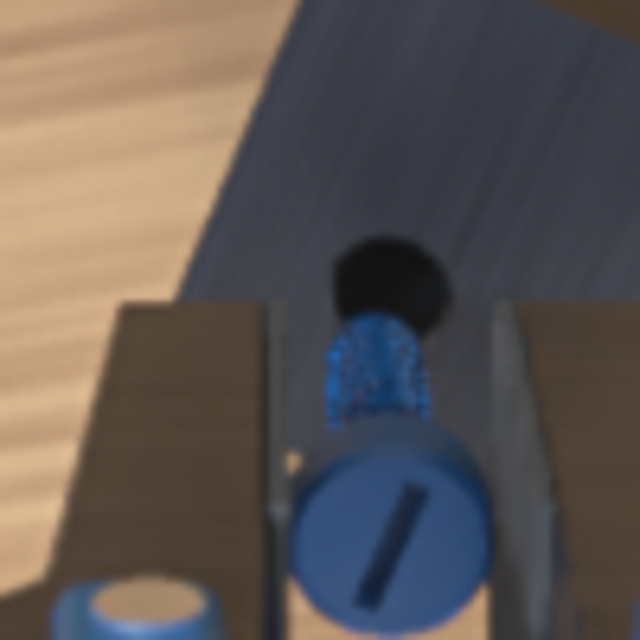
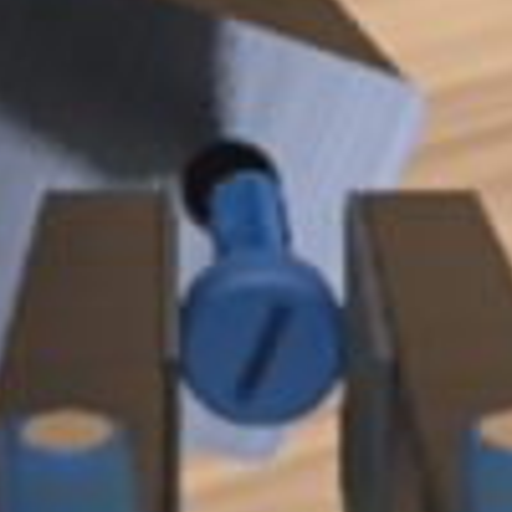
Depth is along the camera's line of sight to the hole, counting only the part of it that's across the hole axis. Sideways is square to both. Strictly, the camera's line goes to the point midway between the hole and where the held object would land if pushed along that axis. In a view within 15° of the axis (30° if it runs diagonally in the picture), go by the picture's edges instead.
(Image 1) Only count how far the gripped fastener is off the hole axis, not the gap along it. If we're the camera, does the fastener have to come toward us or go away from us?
toward us
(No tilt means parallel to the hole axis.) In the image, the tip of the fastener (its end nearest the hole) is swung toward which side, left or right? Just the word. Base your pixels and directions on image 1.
left
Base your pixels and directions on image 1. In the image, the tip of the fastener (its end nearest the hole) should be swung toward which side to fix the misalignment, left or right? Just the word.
right
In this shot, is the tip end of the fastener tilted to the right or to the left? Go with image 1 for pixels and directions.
It's tilted to the left.
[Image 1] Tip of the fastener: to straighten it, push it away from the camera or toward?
Toward
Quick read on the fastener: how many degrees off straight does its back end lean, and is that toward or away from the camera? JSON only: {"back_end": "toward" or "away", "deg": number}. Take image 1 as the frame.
{"back_end": "toward", "deg": 3.7}
